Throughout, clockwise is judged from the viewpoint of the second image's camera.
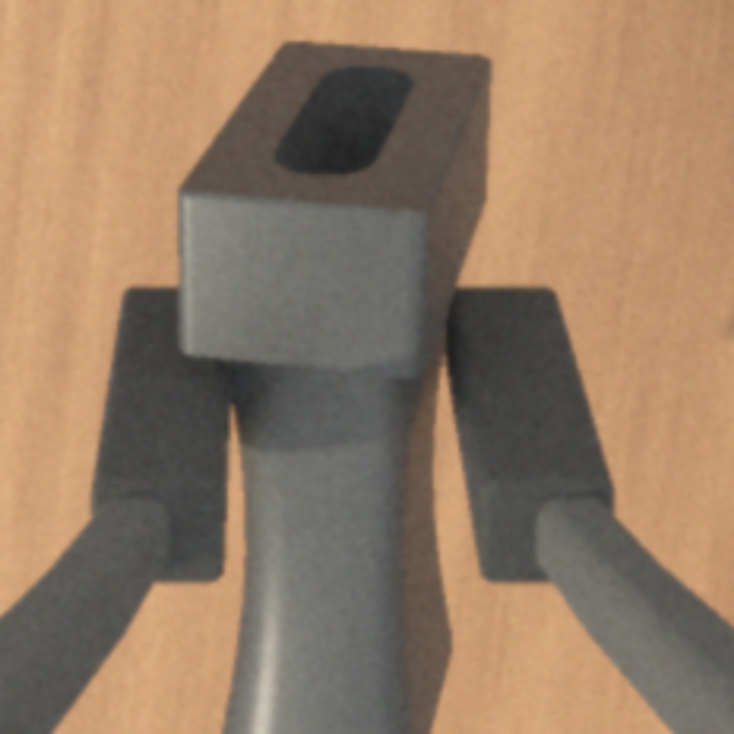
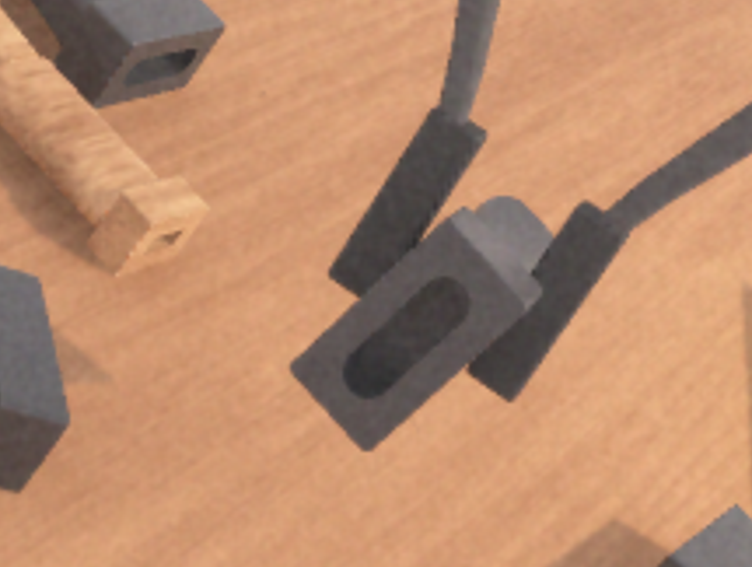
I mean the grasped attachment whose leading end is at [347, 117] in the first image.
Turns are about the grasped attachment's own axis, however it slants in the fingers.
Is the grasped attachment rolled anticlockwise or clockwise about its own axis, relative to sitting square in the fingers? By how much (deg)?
13° clockwise
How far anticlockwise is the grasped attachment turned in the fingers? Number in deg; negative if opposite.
-13
